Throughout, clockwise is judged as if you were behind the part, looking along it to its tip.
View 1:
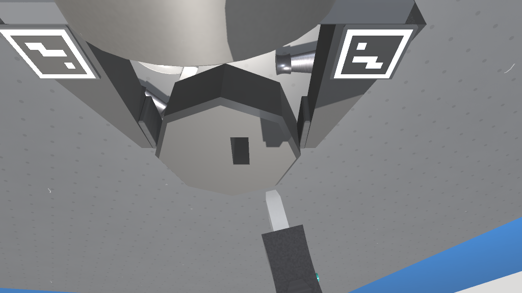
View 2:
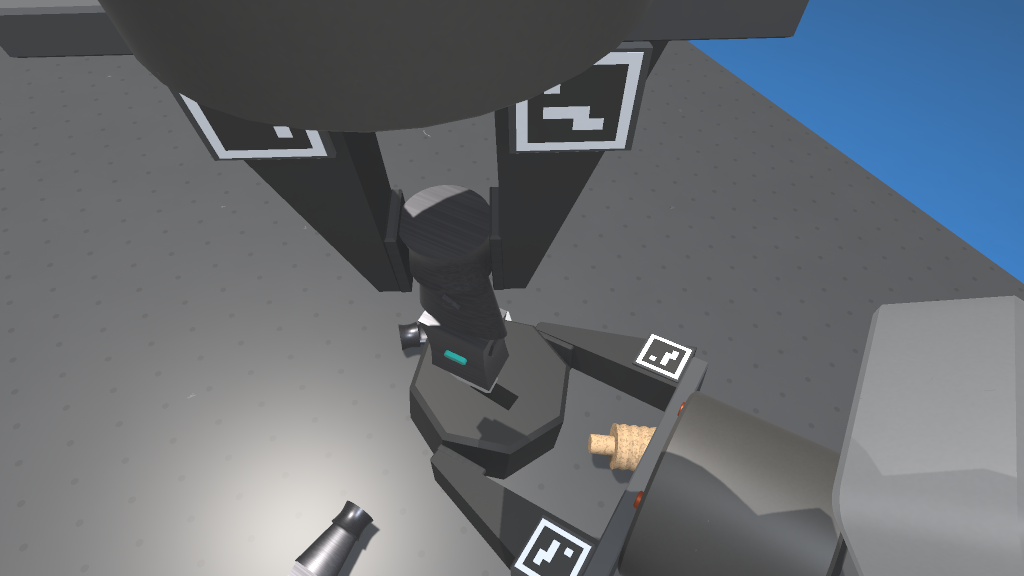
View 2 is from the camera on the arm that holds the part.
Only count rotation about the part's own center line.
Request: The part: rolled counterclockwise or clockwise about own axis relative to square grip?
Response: Clockwise

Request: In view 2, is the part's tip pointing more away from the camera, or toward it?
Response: Away
